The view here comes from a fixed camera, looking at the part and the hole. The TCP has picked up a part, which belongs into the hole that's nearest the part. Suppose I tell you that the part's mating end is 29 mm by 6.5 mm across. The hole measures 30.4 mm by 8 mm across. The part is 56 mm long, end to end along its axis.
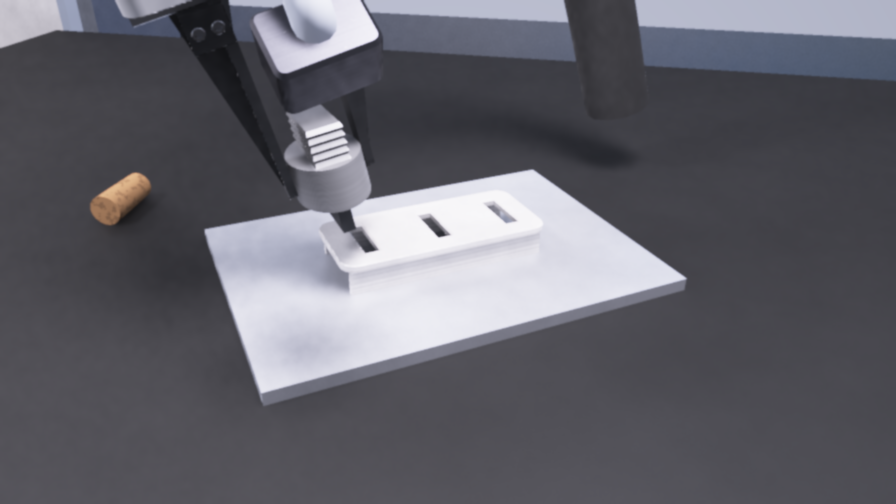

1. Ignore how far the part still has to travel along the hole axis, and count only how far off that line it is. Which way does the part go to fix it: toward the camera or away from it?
Away from the camera, 9.3 mm.
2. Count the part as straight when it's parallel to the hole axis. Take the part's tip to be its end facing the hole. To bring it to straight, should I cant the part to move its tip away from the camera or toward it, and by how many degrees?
Tip away from the camera, 2°
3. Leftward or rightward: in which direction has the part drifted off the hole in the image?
Leftward
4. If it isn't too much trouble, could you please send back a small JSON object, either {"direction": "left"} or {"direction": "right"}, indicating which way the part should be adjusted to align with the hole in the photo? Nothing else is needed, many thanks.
{"direction": "right"}
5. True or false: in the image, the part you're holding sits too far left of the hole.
True
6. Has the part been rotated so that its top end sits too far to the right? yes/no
no
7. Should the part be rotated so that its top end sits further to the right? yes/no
yes
